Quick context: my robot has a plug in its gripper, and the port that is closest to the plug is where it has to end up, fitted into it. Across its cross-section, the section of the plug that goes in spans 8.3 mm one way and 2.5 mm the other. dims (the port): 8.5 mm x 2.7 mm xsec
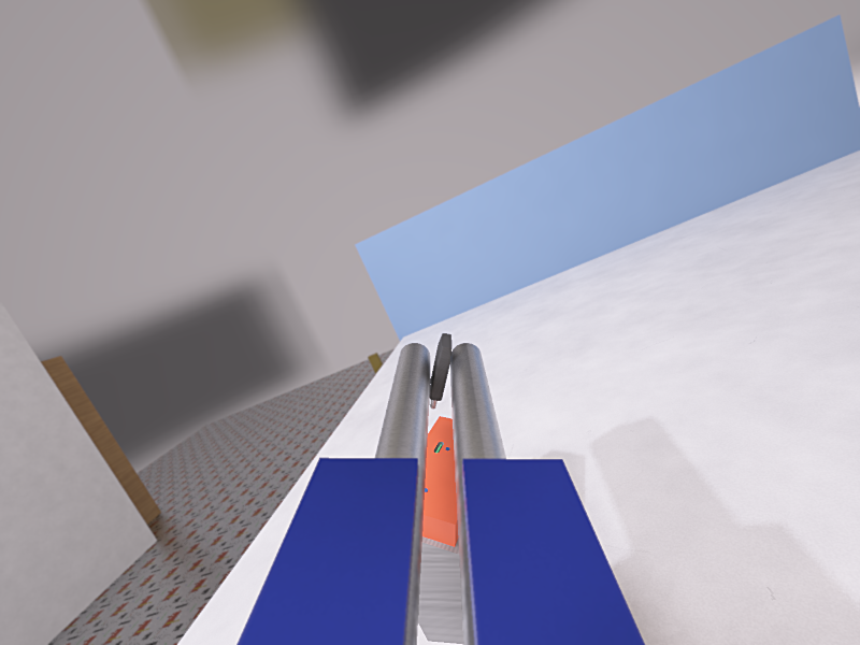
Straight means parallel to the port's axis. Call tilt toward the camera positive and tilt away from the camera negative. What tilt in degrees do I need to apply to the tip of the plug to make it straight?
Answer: +8.8°
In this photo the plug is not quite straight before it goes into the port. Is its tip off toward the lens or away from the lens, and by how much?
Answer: Away from the lens, 8.8°
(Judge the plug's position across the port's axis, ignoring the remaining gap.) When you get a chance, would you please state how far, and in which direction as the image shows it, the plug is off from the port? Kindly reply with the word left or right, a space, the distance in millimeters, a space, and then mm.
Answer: left 2.5 mm
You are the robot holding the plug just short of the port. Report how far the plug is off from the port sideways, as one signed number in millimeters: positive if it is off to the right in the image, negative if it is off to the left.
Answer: -2.5 mm
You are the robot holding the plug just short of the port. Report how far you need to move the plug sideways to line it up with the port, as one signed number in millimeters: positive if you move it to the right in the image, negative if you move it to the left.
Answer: +2.5 mm
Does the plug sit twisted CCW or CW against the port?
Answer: It sits twisted 19.8° CCW.
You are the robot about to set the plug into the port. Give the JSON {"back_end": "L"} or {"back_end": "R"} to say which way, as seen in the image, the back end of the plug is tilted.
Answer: {"back_end": "R"}
